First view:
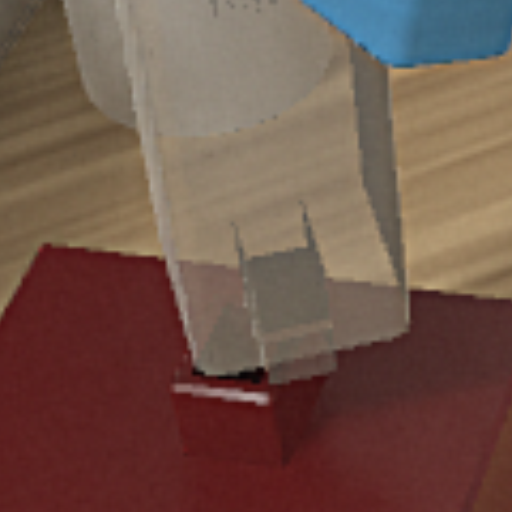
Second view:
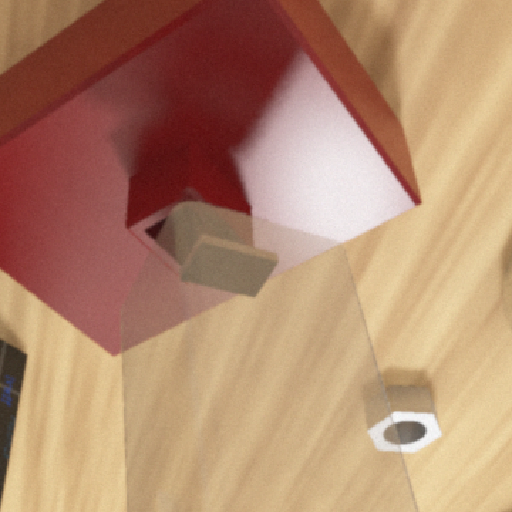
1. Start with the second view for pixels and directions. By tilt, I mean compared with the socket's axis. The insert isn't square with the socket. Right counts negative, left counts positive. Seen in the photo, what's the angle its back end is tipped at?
-5°
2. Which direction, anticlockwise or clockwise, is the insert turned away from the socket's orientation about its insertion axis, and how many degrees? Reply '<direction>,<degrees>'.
anticlockwise,30
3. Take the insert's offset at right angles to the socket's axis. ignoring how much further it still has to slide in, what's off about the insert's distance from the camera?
it's too close
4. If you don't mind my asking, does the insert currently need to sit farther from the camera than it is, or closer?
farther
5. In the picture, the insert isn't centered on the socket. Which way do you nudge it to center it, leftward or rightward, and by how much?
Leftward, 3 mm
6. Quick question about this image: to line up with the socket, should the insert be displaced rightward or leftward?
It should be displaced leftward.
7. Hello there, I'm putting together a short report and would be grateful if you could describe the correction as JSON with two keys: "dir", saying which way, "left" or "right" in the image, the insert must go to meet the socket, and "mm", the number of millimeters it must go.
{"dir": "left", "mm": 3}
